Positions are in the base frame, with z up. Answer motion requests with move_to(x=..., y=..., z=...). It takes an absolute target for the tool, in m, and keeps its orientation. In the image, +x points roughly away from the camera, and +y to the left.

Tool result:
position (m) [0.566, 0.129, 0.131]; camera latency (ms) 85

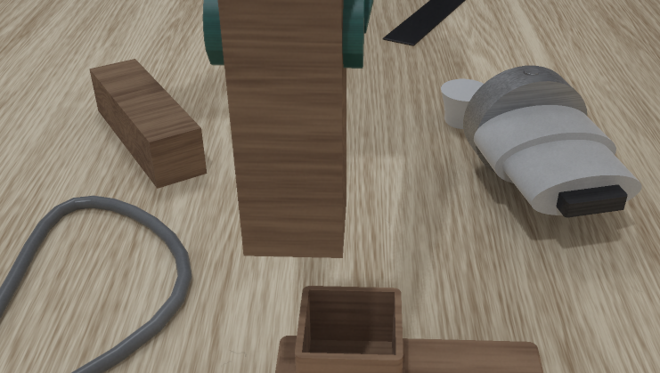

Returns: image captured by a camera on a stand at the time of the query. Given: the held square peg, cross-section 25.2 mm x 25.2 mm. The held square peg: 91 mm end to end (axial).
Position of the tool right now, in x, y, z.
[0.566, 0.129, 0.131]

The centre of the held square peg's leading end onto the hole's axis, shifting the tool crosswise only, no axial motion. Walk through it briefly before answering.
Now at [0.566, 0.129, 0.131]
Move by [-0.007, -0.014, 0.000]
x: 0.566 - 0.007 = 0.559
y: 0.129 - 0.014 = 0.115
z: 0.131 + 0.000 = 0.131
Final answer: move_to(x=0.559, y=0.115, z=0.131)
